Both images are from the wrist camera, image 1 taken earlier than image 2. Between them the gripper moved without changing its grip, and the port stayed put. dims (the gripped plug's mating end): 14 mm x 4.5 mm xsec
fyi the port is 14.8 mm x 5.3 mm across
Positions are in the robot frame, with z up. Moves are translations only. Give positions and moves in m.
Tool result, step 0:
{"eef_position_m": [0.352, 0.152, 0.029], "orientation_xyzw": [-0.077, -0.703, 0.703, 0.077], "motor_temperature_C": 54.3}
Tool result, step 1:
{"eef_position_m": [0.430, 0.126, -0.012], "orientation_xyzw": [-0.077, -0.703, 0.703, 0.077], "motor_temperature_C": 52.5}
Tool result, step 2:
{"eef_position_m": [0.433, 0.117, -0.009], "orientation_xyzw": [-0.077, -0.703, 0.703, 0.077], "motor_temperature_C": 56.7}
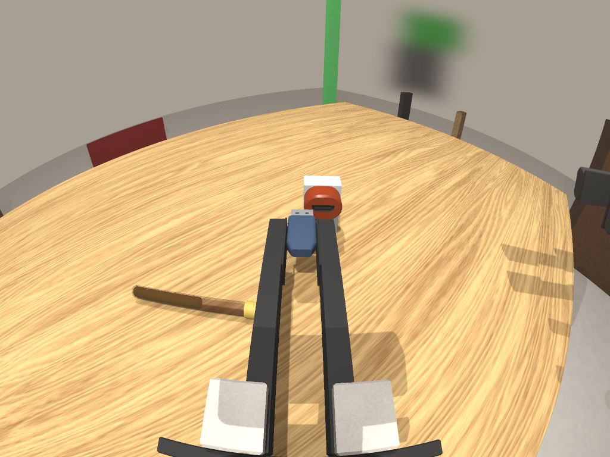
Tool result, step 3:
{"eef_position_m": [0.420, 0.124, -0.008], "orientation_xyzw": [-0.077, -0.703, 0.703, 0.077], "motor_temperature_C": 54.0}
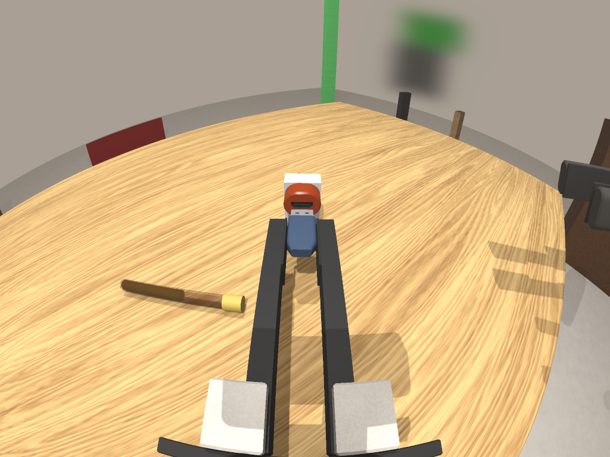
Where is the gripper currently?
[0.420, 0.124, -0.008]
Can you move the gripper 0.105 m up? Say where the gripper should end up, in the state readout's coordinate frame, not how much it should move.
[0.420, 0.124, 0.097]
